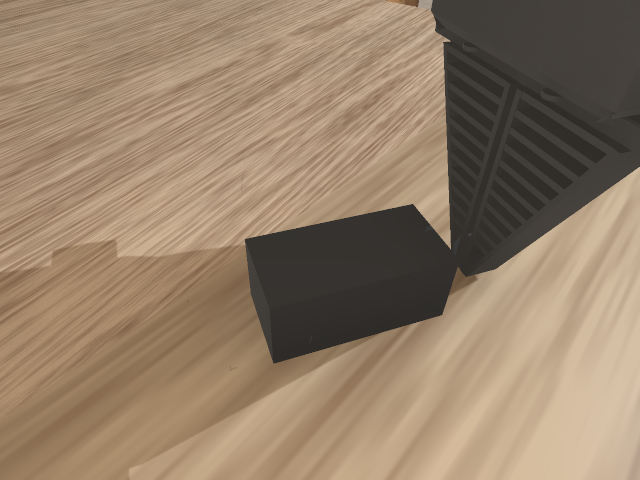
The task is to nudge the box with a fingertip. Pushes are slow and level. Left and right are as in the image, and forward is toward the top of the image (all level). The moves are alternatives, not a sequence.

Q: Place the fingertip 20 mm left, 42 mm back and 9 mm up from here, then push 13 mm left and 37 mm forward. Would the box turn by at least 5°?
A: Yes.

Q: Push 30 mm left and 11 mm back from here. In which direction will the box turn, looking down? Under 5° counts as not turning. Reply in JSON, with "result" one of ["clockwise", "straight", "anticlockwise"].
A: {"result": "straight"}

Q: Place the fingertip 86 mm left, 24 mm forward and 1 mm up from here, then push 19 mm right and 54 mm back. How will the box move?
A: It slides, and turns counterclockwise by about 50° (seen from above).
